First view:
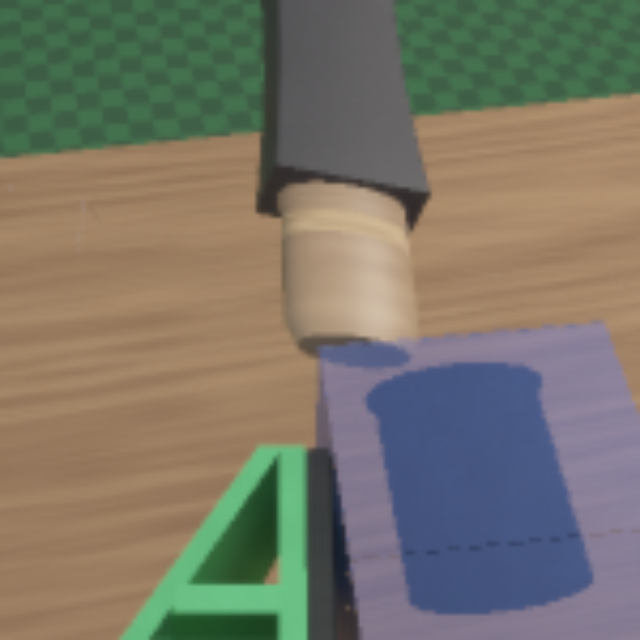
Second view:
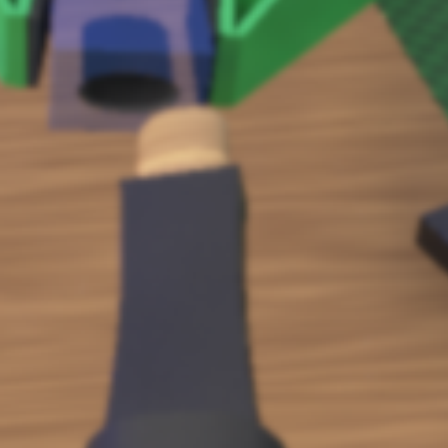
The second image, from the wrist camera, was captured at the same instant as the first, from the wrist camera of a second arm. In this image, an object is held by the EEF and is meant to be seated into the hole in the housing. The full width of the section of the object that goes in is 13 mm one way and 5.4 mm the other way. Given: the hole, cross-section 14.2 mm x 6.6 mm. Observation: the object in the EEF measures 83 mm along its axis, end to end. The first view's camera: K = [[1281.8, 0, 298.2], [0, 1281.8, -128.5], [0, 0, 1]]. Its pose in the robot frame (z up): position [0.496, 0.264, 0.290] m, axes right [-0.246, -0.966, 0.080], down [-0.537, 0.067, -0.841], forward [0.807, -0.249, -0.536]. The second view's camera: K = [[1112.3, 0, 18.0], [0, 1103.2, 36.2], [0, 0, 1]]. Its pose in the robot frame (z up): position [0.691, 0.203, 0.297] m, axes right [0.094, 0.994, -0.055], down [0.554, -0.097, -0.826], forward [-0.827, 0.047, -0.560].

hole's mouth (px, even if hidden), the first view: (454, 392)
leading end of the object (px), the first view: (354, 351)
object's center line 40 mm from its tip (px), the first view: (330, 44)
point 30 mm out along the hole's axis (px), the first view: (393, 142)
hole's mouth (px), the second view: (128, 92)
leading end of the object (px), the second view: (182, 120)
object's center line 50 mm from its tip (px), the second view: (184, 384)
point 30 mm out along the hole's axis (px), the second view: (137, 231)
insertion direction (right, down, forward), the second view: [0.04, -0.56, 0.83]
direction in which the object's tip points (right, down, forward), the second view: [0.12, -0.53, 0.84]
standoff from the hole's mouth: 5.4 mm
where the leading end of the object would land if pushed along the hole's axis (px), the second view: (180, 98)
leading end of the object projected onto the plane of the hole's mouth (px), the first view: (363, 405)

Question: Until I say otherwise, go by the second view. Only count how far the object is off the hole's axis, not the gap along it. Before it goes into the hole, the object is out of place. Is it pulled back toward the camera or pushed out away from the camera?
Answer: Pushed out

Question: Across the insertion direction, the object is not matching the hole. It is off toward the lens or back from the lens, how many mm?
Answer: Back from the lens, 1.8 mm.

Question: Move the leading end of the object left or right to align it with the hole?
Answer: left

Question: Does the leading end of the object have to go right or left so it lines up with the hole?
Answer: left

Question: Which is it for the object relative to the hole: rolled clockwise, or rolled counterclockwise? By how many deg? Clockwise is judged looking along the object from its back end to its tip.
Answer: counterclockwise, 16 deg

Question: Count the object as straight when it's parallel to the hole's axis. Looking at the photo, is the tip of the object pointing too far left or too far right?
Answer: It's pointing too far right.

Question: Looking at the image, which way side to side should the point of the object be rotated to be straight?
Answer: Left

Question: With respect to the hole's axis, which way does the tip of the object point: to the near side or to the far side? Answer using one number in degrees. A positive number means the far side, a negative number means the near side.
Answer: 3

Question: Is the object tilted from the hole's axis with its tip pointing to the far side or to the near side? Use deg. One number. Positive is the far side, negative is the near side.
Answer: 3
